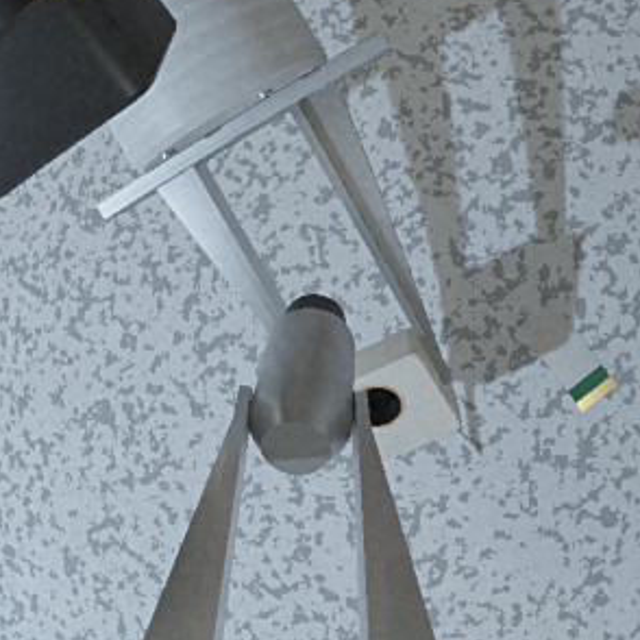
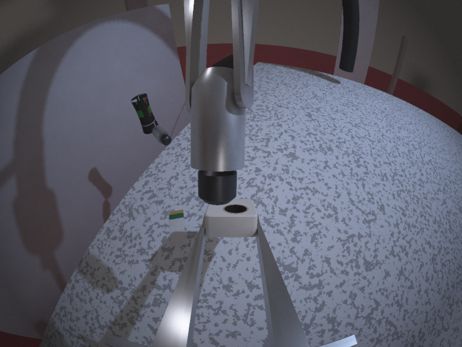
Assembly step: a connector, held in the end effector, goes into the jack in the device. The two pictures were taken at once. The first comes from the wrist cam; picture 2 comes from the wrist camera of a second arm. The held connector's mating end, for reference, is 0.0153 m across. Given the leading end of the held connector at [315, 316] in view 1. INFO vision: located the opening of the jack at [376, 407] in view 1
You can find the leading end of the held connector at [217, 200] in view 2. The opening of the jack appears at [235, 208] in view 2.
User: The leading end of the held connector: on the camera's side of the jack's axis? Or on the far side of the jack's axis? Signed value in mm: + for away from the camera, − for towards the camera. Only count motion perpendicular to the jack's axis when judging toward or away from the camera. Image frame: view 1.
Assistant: -48
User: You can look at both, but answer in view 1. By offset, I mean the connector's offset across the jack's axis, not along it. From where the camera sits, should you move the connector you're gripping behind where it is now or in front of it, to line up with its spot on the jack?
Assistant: Behind
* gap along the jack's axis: 24 mm
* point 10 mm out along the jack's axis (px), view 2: [235, 195]
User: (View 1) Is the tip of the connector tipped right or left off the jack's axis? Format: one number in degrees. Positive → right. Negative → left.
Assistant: +2
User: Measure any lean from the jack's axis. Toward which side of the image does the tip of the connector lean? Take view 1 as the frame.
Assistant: Right
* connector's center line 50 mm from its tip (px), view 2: [219, 73]
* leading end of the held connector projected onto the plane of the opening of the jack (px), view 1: [318, 273]
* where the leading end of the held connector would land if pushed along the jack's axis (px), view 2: [218, 248]
